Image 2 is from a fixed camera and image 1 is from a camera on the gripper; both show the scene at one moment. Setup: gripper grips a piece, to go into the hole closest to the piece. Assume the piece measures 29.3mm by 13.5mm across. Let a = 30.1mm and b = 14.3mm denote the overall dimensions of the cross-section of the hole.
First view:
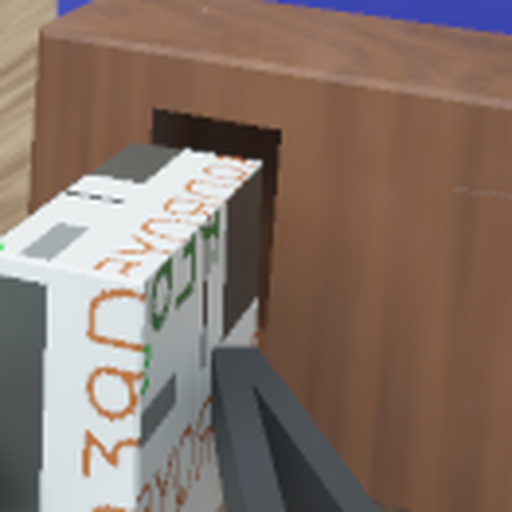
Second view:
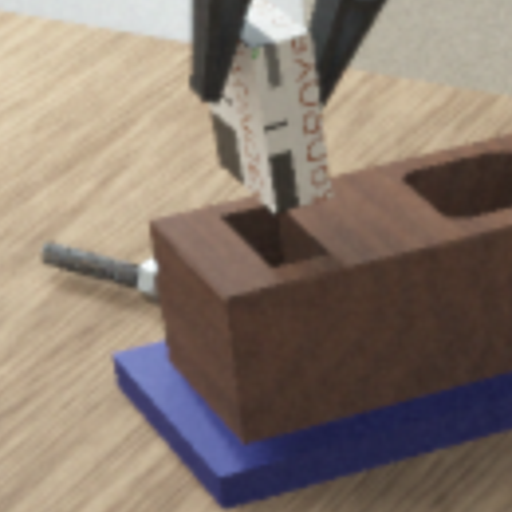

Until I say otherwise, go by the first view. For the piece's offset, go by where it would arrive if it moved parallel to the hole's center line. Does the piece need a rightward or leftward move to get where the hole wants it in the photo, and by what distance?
Leftward, 1.6 mm
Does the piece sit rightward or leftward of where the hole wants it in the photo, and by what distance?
Rightward, 1.6 mm
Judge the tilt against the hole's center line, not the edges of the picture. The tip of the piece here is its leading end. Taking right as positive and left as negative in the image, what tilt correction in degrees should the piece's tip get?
-2°
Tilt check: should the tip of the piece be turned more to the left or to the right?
left
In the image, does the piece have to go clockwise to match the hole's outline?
Yes.
